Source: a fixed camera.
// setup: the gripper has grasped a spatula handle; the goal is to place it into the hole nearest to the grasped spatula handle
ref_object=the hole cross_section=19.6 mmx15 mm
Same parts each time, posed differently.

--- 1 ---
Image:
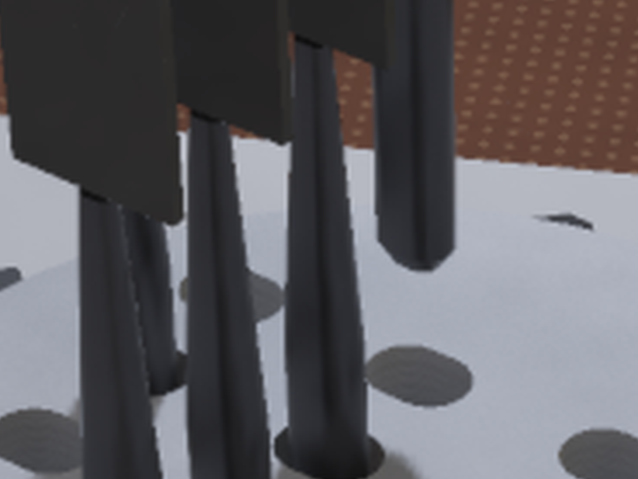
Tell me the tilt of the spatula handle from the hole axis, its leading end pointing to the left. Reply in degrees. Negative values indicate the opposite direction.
0

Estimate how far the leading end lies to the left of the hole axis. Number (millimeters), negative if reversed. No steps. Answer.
0.0

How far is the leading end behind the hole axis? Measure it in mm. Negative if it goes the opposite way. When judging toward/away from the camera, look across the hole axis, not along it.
0.0

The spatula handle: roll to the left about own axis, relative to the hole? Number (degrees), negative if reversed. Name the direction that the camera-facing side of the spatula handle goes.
0

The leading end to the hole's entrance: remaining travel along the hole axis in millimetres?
24.2 mm

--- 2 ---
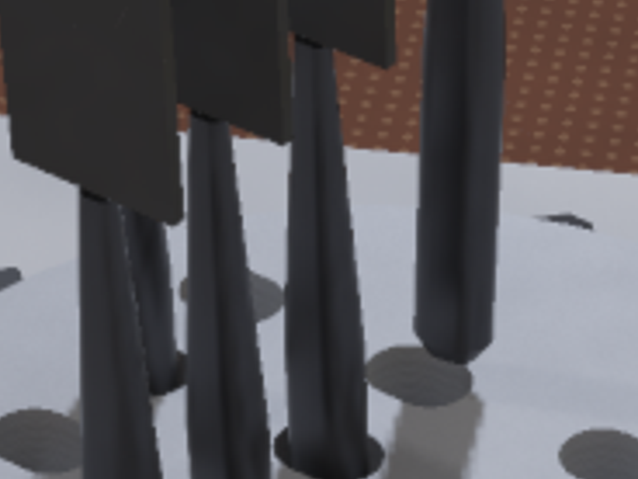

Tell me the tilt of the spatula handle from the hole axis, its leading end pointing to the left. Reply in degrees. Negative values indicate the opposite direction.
3

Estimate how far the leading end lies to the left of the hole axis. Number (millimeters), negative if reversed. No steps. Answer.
-5.8

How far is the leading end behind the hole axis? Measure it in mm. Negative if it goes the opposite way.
0.1

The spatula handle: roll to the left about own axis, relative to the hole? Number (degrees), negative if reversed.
-8

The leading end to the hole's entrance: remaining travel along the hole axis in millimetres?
4.7 mm

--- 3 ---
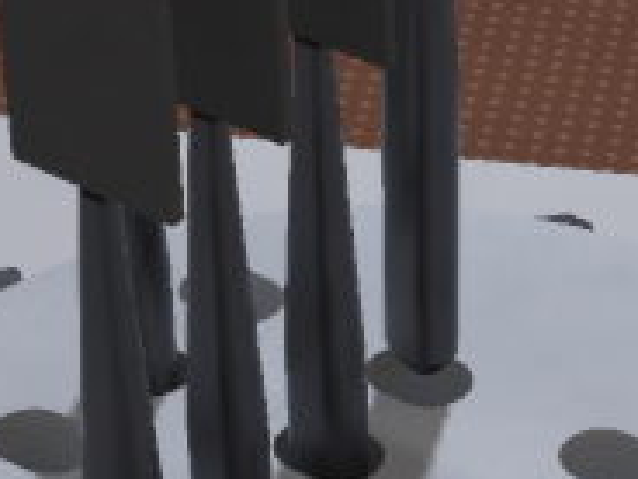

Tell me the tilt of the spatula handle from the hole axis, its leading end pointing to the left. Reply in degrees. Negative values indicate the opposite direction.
1

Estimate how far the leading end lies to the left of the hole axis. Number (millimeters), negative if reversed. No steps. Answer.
-0.5

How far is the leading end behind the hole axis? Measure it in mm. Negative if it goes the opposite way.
0.7

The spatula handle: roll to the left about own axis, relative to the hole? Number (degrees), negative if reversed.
12

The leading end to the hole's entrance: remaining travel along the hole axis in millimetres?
2.4 mm
